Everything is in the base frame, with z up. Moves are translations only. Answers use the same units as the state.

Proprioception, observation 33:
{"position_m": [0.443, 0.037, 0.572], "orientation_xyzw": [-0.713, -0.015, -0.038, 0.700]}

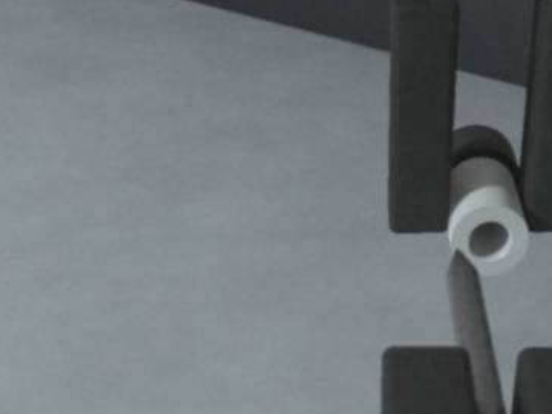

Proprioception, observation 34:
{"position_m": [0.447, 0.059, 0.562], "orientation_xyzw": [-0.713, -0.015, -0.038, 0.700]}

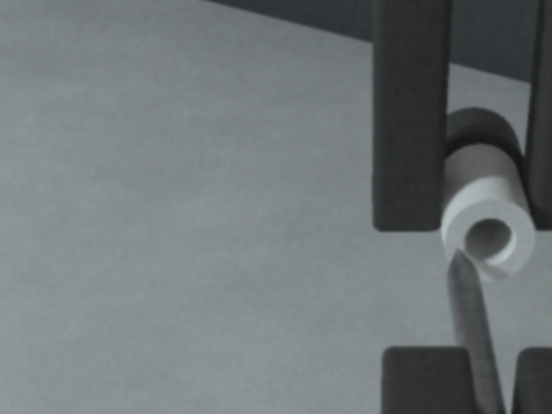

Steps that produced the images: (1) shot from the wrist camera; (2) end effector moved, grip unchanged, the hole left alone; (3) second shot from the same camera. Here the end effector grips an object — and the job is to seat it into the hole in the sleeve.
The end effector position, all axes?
[0.447, 0.059, 0.562]
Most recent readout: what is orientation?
[-0.713, -0.015, -0.038, 0.700]
